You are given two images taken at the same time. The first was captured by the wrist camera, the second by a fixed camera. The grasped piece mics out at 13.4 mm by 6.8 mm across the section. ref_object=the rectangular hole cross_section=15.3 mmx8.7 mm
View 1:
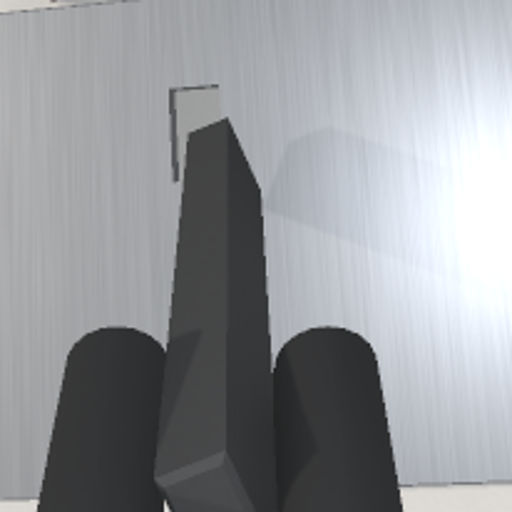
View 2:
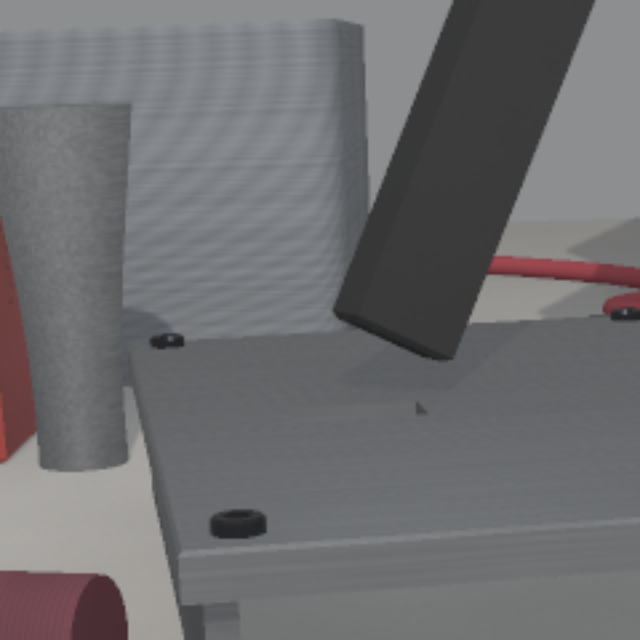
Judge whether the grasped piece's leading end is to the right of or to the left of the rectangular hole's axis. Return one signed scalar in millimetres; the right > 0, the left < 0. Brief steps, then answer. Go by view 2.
Tip at (390, 340), rectangular hole at (356, 411)
Gap along the axis ≈ 6.9 mm
Pushed straight in, it lands at (392, 399)
Its miss has a component of 37.0 px to the right
Scale that way ≈ 8.76 px/mm
Offset = 37.0 / 8.76 = 4.2 mm
Answer: +4.2

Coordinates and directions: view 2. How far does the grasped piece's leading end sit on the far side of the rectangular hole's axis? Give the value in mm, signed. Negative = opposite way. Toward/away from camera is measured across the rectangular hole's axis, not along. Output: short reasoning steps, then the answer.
View 2: tip at (390, 340), rectangular hole at (356, 411)
View 1: tip at (224, 160), rectangular hole at (196, 133)
Let g be the gap along the axis, d the offset away from view 2's camera, and s the offset to the right in view 2
s ≈ 4.2 mm
In view 2 it looks 7.9 mm out along the axis: 0.98 g + 0.18 d = 7.9
In view 1 it looks -5.5 mm out along the axis: 0.23 g - 0.96 d - 0.17 s = -5.5
Solving: g = 6.8 mm, d = 6.6 mm
Answer: +6.6

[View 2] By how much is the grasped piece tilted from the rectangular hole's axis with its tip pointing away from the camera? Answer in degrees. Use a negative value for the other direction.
-13

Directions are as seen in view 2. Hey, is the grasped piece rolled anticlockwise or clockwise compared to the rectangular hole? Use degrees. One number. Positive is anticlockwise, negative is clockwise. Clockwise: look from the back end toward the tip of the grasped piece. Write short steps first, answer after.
Across its tip, its midline runs from (347, 320) to (432, 359)
Matched to the rectangular hole, that would run from (342, 320) to (438, 360)
So it's rolled about 17° anticlockwise
Answer: +17

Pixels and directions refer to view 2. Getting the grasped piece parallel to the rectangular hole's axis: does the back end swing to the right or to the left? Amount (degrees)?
Left, 24°

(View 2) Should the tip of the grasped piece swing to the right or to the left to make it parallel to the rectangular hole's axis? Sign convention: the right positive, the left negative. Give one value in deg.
+24

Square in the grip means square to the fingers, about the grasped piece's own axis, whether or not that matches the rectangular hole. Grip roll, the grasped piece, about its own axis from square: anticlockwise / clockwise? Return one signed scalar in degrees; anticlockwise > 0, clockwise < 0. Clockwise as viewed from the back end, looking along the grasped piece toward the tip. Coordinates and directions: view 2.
+24
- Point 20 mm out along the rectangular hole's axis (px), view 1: (166, 125)
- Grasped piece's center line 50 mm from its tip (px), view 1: (222, 333)
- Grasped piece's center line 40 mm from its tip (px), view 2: (520, 9)
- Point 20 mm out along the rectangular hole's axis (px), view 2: (349, 230)
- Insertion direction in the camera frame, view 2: [0.04, 0.95, 0.30]
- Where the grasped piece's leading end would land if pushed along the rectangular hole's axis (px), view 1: (233, 162)

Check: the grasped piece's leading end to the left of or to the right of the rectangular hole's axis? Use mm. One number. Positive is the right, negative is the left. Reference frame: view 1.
+6.3
